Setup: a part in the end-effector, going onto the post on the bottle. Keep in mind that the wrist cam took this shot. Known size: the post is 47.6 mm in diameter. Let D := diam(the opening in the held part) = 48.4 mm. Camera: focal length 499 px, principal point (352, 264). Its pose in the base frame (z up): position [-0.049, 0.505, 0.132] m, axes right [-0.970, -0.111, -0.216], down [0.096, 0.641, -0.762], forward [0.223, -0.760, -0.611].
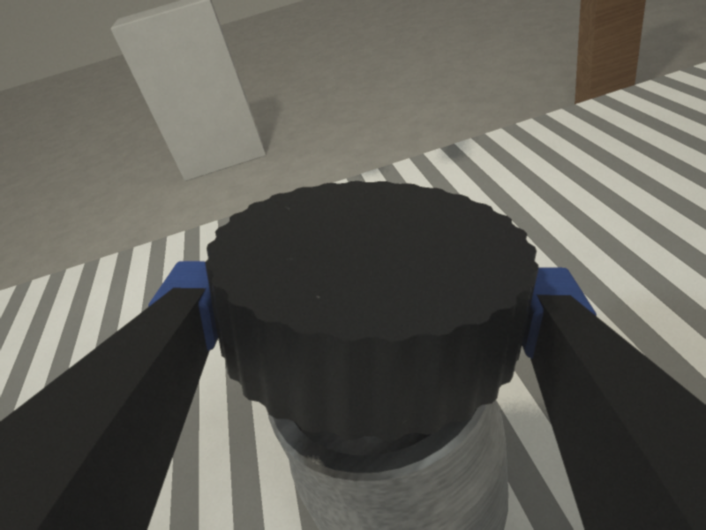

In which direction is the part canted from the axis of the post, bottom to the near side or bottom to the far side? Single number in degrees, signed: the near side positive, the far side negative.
6
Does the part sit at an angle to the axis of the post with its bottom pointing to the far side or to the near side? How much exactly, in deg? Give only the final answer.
near side, 6°
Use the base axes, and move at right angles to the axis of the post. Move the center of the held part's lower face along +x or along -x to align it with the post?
+x
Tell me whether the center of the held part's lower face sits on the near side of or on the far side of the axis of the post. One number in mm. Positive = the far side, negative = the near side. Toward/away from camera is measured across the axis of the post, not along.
-2
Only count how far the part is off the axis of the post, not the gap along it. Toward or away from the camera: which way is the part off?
Toward the camera
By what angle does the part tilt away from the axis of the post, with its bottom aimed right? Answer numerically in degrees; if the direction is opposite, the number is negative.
-14
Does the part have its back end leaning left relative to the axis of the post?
no
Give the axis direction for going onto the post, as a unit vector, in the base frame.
[0.00, 0.00, -1.00]
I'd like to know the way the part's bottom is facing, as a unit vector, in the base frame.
[0.19, 0.17, -0.97]
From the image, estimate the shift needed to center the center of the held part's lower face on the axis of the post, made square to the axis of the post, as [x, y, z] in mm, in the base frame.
[2.0, -1.5, 0.0]
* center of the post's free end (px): (374, 368)
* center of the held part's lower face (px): (368, 323)
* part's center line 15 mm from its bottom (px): (370, 253)
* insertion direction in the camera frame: [0.22, 0.76, 0.61]
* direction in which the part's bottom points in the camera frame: [0.00, 0.86, 0.51]
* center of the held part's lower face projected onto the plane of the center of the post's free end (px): (383, 374)
